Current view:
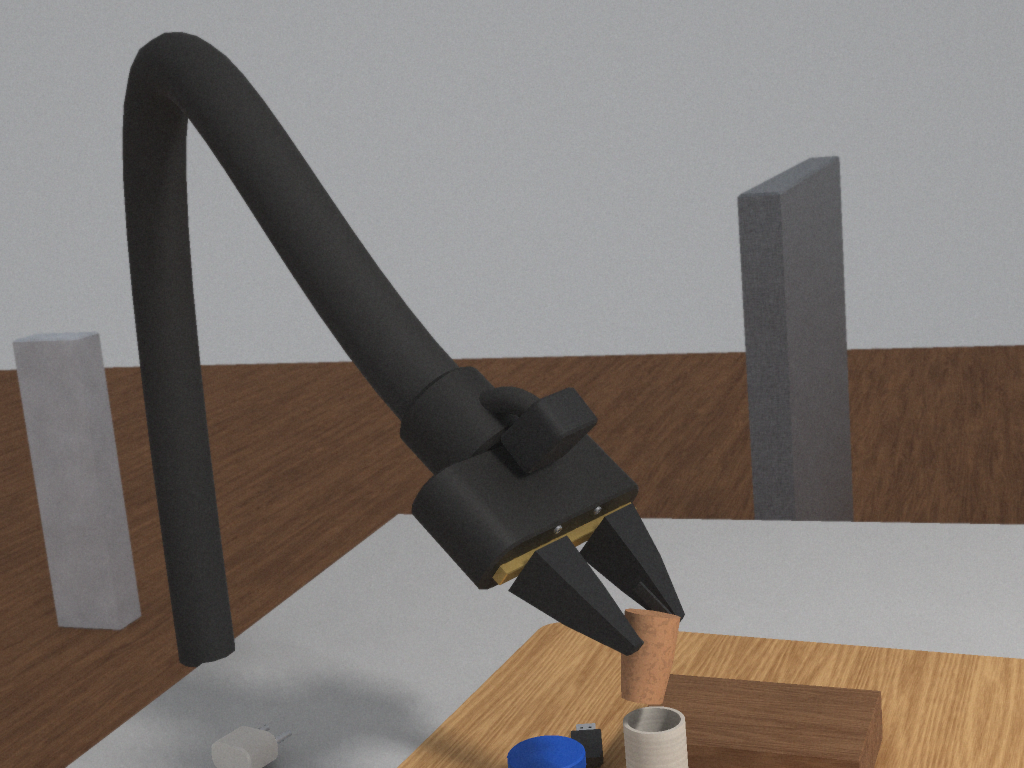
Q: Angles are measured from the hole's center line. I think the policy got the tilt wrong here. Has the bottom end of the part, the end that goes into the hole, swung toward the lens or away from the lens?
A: toward
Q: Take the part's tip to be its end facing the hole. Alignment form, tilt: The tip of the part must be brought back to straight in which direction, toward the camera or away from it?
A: The tip must be brought back 15° away from the camera.
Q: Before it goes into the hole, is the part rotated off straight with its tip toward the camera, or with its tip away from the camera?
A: It's rotated with its tip toward the camera.
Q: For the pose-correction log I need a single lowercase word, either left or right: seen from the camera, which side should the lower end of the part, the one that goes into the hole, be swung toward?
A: right
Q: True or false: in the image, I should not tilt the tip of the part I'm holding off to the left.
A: True
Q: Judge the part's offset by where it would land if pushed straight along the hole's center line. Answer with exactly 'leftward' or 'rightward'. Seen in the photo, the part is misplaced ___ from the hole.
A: leftward
